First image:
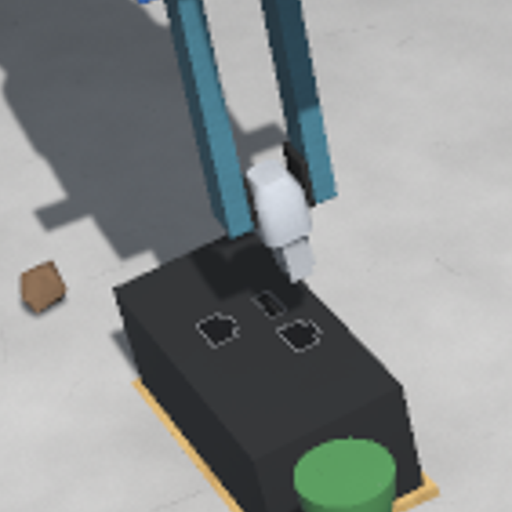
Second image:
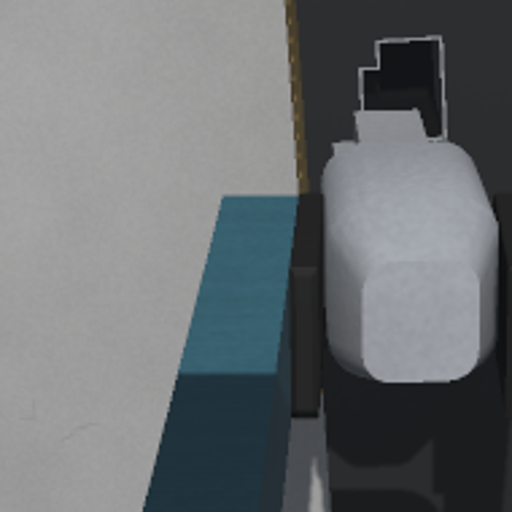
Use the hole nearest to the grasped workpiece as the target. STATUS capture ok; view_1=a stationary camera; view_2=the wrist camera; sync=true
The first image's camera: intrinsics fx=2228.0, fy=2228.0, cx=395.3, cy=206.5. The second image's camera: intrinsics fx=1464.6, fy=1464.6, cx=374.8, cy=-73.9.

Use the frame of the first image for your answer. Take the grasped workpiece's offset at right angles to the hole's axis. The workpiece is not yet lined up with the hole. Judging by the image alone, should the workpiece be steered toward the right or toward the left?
Toward the left
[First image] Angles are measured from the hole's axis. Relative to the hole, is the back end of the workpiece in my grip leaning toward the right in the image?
No
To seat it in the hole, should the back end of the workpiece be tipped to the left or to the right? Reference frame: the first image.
right
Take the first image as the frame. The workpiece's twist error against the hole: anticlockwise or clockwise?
The twist error is clockwise.
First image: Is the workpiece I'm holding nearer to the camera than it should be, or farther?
It's farther than it should be.
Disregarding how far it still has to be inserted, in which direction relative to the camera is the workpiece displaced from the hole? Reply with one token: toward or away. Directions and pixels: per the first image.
away
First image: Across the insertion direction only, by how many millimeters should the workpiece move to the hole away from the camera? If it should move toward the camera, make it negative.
-1.1 mm
